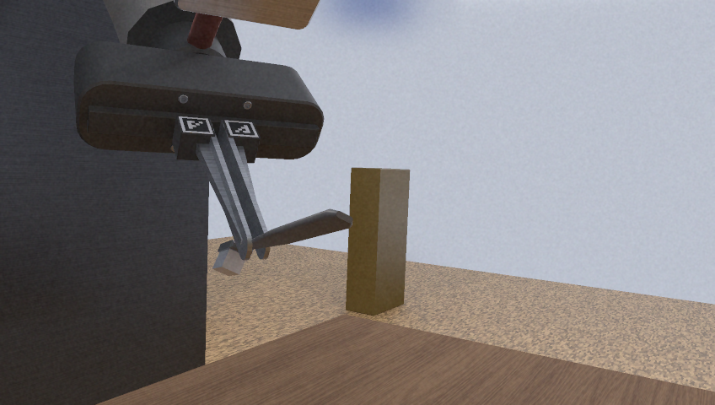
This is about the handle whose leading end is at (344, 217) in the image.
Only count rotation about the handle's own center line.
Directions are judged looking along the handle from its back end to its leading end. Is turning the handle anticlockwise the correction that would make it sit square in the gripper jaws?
no
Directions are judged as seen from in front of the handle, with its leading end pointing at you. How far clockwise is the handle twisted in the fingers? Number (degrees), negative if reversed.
26
